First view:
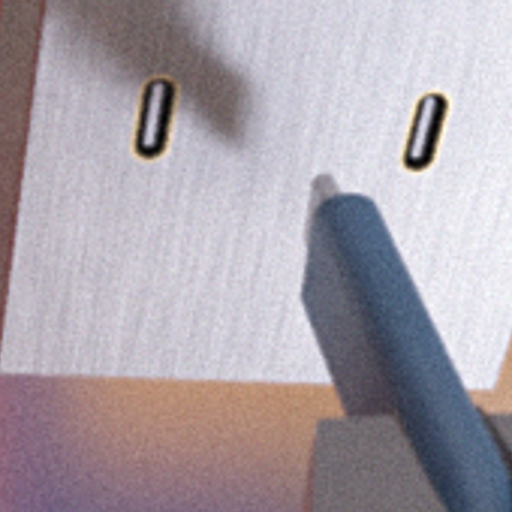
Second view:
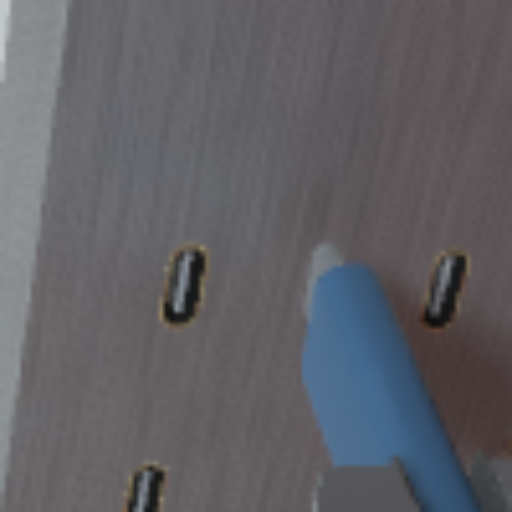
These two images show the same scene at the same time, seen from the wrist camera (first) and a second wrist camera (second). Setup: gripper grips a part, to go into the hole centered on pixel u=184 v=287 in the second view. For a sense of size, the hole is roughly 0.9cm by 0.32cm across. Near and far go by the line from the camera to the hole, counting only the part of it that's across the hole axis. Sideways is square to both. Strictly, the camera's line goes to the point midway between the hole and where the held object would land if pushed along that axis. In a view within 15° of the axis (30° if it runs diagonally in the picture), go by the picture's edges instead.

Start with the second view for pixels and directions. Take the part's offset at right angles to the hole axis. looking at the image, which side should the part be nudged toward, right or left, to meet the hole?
left
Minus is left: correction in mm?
-12 mm
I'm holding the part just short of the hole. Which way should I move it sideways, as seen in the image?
Left.
